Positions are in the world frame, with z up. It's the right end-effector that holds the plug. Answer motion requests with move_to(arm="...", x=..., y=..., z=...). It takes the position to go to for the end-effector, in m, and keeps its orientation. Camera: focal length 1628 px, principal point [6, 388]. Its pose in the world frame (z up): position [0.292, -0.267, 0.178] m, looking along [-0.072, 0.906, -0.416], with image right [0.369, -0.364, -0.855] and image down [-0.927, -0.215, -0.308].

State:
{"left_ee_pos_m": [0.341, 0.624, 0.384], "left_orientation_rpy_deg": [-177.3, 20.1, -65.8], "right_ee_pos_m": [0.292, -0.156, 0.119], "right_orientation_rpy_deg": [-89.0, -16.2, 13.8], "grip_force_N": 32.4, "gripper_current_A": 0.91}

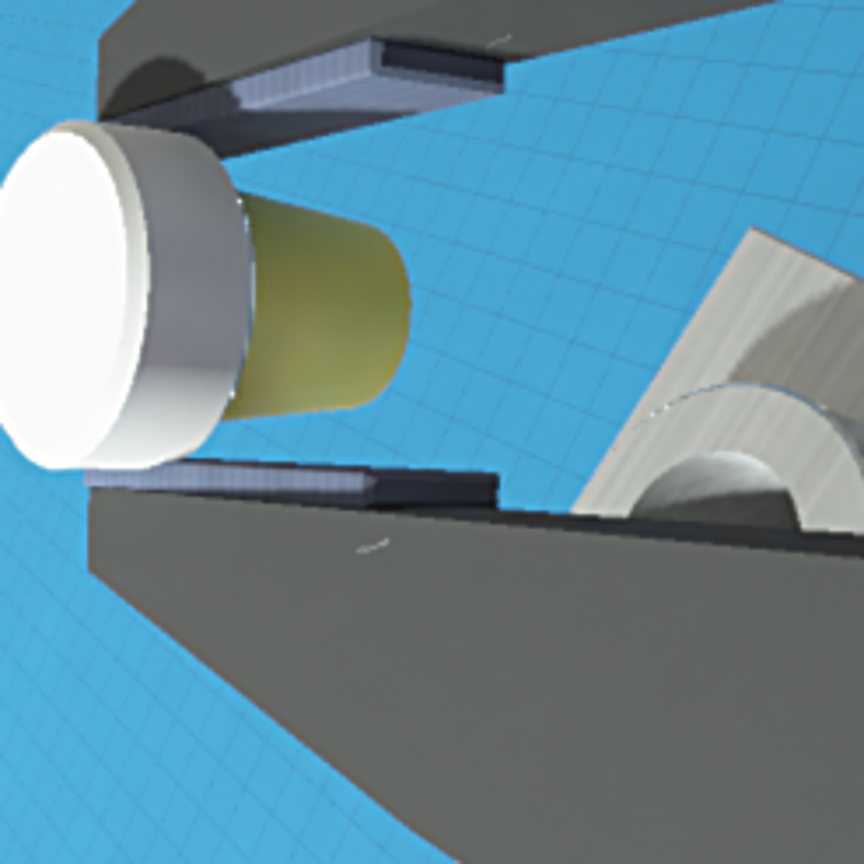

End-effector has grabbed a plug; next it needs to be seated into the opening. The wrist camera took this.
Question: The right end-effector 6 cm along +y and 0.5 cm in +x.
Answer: move_to(arm="right", x=0.297, y=-0.096, z=0.119)
